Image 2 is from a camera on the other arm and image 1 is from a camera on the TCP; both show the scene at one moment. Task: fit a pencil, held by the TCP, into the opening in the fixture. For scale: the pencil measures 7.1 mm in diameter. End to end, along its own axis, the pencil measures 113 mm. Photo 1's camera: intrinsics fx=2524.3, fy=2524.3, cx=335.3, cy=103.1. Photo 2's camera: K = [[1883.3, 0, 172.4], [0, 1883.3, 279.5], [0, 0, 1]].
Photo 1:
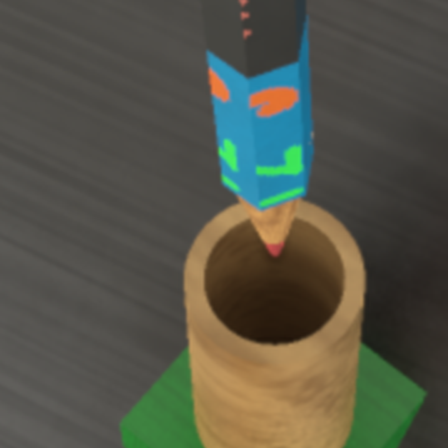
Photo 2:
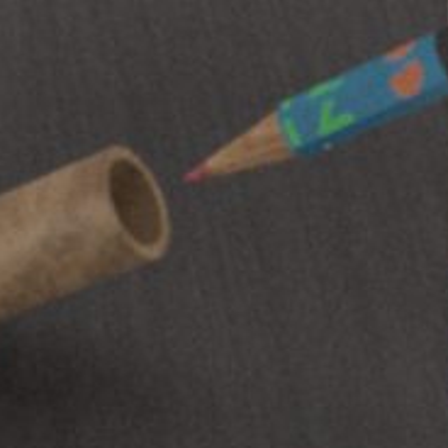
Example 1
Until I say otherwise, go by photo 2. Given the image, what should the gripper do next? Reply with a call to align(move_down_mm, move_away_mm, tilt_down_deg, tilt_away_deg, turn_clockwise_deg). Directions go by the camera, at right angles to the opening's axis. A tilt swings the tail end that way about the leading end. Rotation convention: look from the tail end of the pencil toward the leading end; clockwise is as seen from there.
align(0.2, 1.0, 2, -1, 0)
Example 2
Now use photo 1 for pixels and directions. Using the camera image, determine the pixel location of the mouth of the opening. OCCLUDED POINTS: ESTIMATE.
[274, 279]
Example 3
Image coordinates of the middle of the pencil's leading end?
[275, 251]
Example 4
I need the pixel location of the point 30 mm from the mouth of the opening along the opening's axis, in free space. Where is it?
[274, 119]
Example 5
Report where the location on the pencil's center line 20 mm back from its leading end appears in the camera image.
[265, 139]
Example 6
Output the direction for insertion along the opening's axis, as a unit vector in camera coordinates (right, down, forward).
[-0.02, 0.44, 0.90]
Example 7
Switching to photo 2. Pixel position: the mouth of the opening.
[135, 202]
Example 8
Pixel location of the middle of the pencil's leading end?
[185, 179]
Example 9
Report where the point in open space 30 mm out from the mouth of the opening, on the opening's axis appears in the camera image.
[344, 115]
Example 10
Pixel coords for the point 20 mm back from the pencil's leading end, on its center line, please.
[326, 115]
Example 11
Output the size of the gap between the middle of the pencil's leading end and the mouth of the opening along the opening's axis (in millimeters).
8 mm
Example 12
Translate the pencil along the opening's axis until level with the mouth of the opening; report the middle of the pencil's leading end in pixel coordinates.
[131, 202]
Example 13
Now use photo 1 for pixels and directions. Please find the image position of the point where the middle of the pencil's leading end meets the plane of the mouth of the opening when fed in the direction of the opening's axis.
[275, 289]
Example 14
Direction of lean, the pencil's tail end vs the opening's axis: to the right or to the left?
Left
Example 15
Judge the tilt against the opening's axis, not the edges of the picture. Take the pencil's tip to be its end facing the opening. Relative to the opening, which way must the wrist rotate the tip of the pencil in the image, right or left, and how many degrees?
Left, 2 degrees
